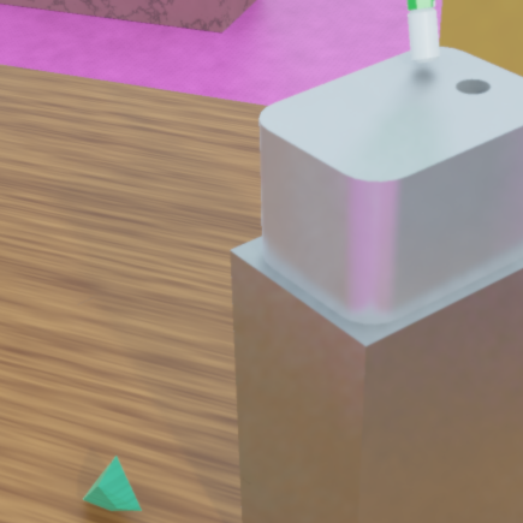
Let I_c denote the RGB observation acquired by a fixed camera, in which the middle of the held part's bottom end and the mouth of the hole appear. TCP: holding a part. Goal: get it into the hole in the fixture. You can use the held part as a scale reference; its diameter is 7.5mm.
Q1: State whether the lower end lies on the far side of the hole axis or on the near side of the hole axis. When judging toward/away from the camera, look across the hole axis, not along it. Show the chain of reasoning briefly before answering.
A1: Lower end at (425, 62), hole at (473, 86)
Gap along the axis ≈ 1.9 mm
Pushed straight in, it lands at (425, 68)
Its miss has a component of 17.0 px to the far side
Scale that way ≈ 1.65 px/mm
Offset = 17.0 / 1.65 = 10.3 mm
Answer: far side
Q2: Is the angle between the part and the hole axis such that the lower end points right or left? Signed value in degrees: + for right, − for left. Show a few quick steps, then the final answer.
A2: Lower end at (425, 62)
10 mm back along its center line: (422, 23)
If it were straight, that would be at (428, 26)
The difference has a component of 6.0 px left
At about 3.81 px/mm, that's 6.0 / 3.81 = 1.6 mm
Its top leans asin(1.6 / 10) = 9° that way, so its lower end points right
Answer: +9
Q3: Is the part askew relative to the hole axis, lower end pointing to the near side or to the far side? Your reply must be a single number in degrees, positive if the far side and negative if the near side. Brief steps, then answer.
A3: If it were straight, the part would be seen about 66° from end-on
It's seen about 89° from end-on
Its top leans 89 - 66 = 23° to the far side, so its lower end points to the near side
Answer: -23
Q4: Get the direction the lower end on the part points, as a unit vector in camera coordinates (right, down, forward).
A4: [0.14, 0.95, 0.28]
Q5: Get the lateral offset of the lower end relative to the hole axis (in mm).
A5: 16.5 mm
